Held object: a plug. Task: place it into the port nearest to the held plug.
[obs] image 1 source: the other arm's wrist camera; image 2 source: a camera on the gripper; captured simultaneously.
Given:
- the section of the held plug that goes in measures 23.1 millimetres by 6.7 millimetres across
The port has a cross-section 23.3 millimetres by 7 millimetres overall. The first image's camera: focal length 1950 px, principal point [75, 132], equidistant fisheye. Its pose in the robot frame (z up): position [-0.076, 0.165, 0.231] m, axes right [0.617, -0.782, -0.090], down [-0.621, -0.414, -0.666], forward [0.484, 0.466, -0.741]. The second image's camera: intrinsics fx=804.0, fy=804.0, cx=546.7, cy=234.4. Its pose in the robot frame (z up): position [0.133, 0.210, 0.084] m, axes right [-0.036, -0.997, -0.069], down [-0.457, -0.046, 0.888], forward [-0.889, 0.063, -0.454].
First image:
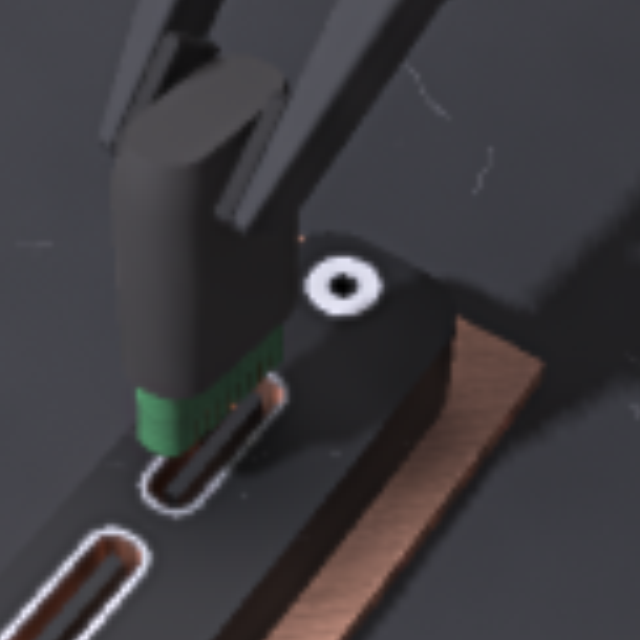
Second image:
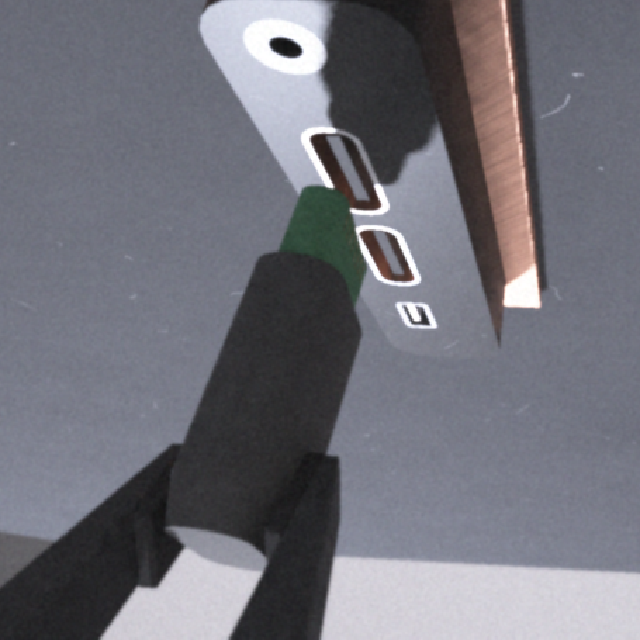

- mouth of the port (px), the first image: [214, 439]
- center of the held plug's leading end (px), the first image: [212, 396]
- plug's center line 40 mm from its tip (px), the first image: [206, 149]
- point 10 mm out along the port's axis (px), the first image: [212, 395]
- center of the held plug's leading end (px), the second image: [336, 231]
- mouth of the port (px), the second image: [348, 174]
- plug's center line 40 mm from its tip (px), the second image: [242, 502]
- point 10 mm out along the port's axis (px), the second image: [335, 232]
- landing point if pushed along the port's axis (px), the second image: [348, 174]
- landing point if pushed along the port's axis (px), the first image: [215, 440]
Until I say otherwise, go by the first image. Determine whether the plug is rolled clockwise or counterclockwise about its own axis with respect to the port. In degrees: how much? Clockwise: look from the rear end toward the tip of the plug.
clockwise, 3.7 degrees
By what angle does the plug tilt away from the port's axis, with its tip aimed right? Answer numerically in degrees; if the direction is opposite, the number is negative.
-1.5
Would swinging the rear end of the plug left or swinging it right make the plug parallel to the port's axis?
left
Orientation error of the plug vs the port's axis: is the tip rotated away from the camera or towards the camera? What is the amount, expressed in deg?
towards, 8.0 degrees
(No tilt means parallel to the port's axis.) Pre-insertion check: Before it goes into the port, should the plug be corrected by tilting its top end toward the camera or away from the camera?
Its top end should be tilted 8.0° toward the camera.
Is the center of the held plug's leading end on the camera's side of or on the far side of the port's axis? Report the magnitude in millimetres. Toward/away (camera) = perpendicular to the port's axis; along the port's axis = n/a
camera's side, 0.1 mm
